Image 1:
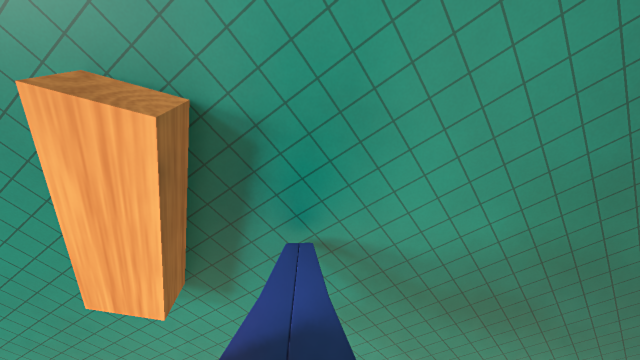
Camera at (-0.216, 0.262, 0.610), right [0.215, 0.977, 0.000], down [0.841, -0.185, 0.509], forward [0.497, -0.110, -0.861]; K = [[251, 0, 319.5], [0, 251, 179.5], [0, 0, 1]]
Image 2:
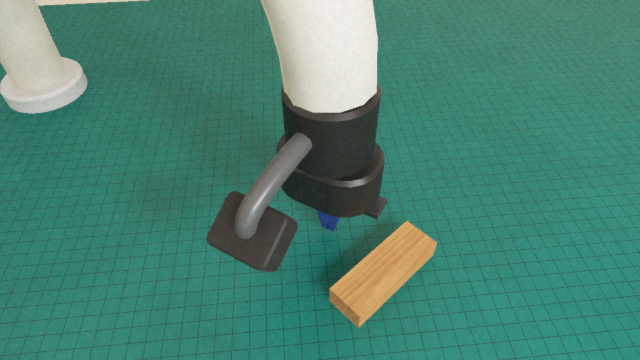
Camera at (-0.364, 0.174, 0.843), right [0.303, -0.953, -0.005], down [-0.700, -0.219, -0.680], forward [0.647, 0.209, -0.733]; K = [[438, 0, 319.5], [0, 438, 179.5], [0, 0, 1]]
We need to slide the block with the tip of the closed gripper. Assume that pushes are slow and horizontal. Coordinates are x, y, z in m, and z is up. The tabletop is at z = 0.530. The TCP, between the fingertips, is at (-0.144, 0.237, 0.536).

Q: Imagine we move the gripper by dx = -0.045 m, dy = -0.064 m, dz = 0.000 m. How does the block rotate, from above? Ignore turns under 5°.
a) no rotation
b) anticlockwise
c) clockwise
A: b
